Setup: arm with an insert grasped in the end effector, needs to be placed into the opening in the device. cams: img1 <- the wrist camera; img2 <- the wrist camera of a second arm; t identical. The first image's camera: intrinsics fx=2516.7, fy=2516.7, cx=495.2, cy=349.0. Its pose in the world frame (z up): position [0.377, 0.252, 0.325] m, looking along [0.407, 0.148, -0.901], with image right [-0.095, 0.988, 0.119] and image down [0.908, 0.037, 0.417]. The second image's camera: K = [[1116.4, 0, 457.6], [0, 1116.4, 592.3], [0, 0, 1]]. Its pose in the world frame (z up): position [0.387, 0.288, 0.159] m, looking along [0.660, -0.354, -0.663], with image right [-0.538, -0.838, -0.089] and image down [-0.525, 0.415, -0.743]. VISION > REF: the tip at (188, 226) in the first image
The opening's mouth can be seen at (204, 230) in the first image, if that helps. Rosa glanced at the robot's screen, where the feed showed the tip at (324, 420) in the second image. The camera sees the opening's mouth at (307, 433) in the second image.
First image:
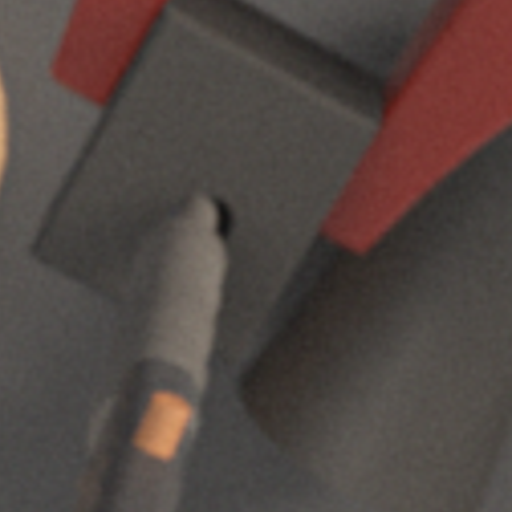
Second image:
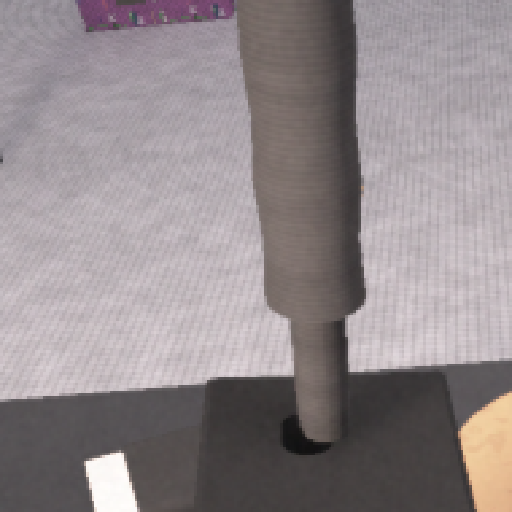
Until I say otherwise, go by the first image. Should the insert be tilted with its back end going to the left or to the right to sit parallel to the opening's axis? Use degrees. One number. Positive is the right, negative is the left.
-1
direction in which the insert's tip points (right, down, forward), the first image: [-0.05, -0.34, 0.94]
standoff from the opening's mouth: 1.3 mm

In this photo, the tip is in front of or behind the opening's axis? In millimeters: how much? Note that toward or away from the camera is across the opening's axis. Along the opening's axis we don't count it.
0.4 mm in front

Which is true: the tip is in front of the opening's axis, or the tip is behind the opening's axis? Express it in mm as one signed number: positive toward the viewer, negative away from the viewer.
0.4

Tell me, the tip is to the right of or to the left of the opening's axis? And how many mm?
1.5 mm left
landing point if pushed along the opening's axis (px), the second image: (325, 433)

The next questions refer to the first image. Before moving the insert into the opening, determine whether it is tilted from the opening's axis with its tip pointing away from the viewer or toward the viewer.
away

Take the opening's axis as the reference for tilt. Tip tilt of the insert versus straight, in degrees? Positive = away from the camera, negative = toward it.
+3°
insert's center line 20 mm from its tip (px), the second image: (308, 189)
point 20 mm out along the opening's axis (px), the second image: (292, 200)
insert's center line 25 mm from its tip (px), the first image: (167, 314)
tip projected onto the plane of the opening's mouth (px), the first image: (190, 222)
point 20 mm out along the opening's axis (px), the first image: (180, 307)

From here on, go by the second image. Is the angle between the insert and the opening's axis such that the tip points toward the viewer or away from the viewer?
away

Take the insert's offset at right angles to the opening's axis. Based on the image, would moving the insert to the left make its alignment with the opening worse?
No
